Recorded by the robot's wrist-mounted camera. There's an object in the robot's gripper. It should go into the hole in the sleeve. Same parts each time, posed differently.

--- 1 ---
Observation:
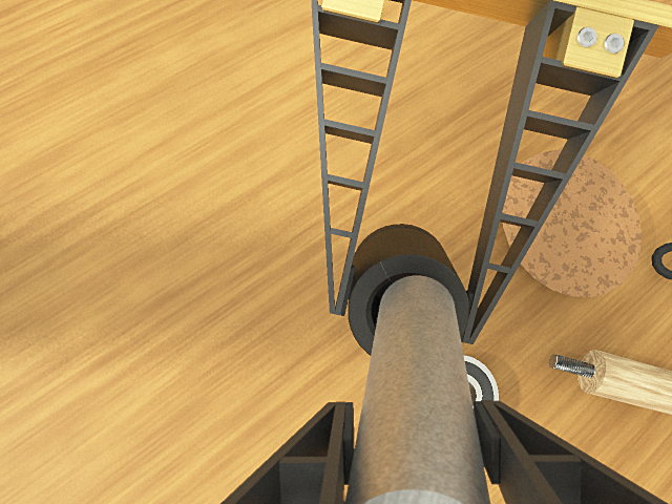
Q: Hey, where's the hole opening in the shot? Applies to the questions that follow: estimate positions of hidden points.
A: (408, 313)

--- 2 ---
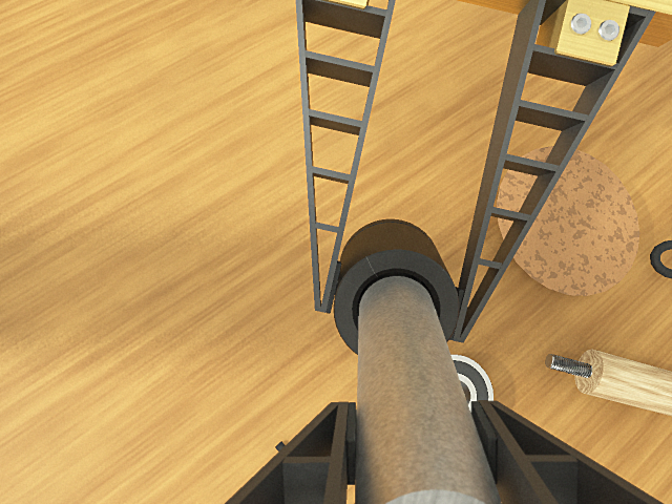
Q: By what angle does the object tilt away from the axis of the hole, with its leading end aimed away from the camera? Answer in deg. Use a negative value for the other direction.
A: 0
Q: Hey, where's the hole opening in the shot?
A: (396, 310)

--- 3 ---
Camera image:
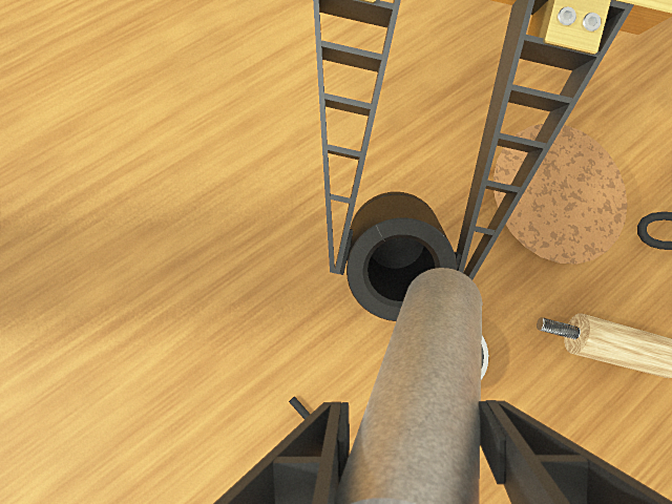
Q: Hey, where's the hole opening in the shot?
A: (401, 271)

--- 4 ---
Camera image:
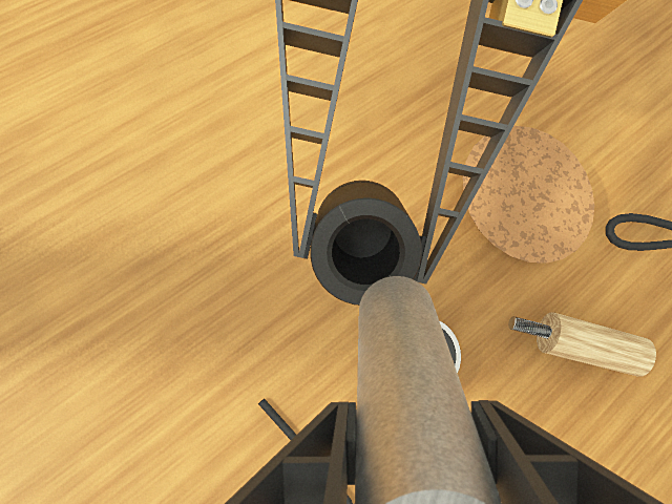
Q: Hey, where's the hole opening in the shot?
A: (365, 253)

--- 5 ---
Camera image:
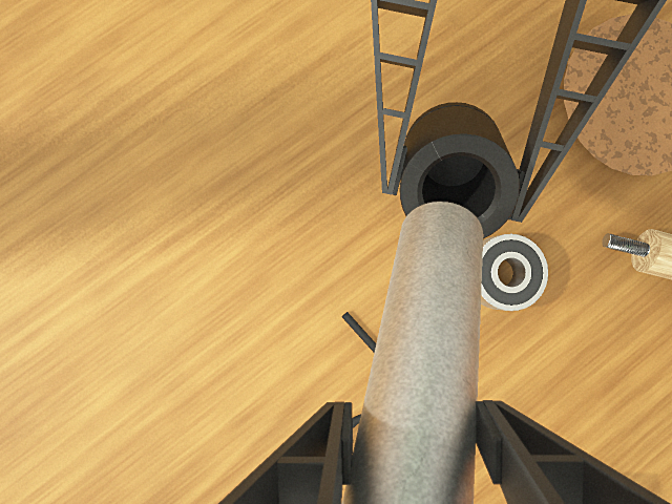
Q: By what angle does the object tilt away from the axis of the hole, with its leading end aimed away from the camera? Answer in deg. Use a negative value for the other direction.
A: -12
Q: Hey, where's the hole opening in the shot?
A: (458, 192)

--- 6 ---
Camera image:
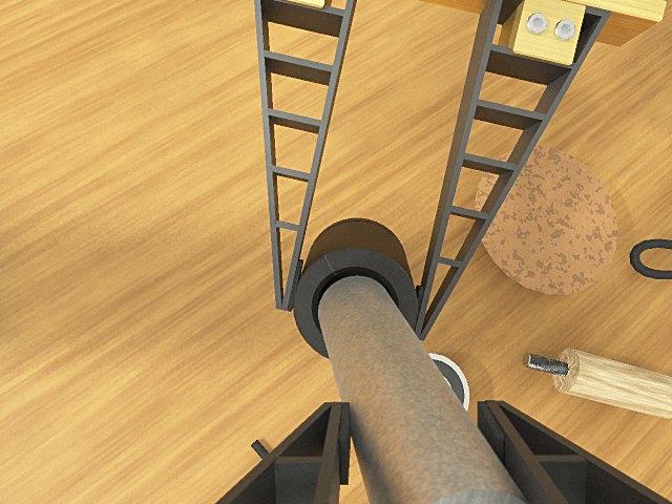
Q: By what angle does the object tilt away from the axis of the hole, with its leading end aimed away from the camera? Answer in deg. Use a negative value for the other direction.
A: 0
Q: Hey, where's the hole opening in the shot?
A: (355, 308)
